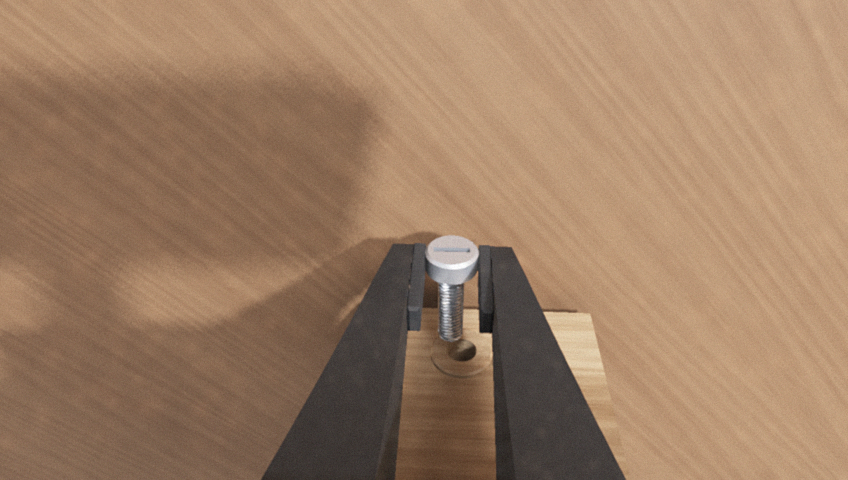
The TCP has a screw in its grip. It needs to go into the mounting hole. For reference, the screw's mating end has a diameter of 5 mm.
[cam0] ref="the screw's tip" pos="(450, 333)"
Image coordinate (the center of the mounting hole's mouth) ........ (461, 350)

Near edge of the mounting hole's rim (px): (461, 361)
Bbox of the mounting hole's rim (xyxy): [446, 339, 476, 361]
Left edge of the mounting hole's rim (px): (446, 349)
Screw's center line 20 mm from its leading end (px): (451, 253)
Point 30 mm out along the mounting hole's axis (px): (467, 227)
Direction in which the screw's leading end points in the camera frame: [0.01, 0.80, 0.60]
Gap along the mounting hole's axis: 2.4 mm
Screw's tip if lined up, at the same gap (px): (462, 341)
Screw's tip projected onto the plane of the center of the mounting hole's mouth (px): (450, 341)
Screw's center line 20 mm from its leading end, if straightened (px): (452, 254)
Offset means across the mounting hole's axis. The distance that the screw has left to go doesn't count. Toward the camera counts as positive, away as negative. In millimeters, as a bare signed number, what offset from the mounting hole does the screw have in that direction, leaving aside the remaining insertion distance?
-2.2
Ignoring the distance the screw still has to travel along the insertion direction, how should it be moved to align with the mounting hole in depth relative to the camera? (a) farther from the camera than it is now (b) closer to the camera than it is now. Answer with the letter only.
b
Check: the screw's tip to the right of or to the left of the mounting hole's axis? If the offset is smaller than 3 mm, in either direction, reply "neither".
neither
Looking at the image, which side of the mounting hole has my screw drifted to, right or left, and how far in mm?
Left, 2.4 mm
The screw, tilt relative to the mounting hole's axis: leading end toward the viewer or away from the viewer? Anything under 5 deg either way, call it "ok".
ok
